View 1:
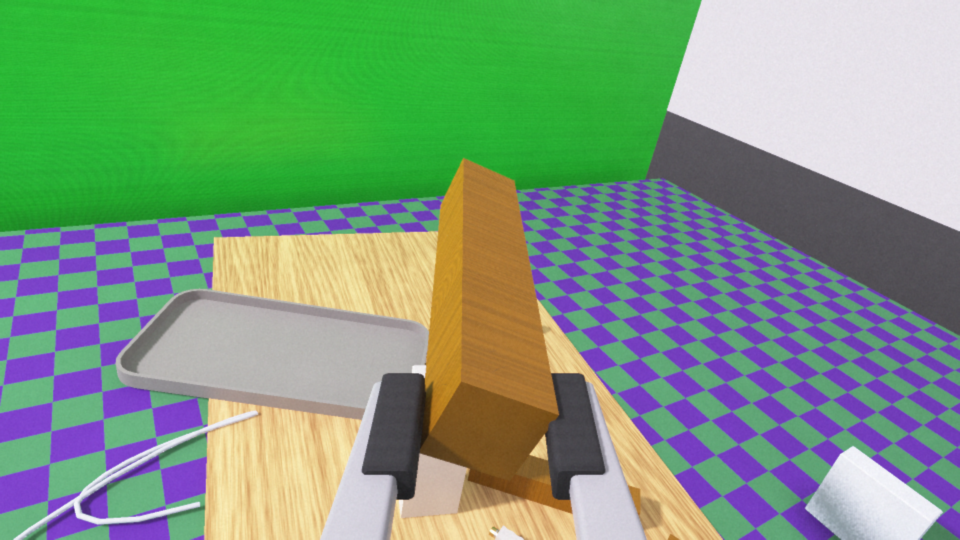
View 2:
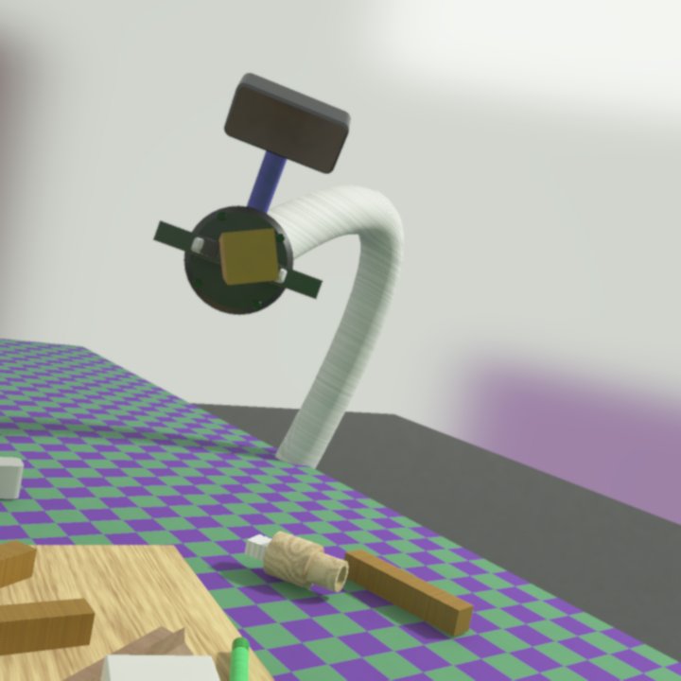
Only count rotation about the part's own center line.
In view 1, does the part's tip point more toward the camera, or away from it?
Away
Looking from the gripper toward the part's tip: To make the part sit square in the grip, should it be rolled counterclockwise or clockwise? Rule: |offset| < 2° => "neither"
Counterclockwise
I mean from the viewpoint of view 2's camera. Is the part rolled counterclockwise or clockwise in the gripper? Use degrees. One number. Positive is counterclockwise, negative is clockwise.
26
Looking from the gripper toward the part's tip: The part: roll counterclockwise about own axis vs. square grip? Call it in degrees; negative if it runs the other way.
-26
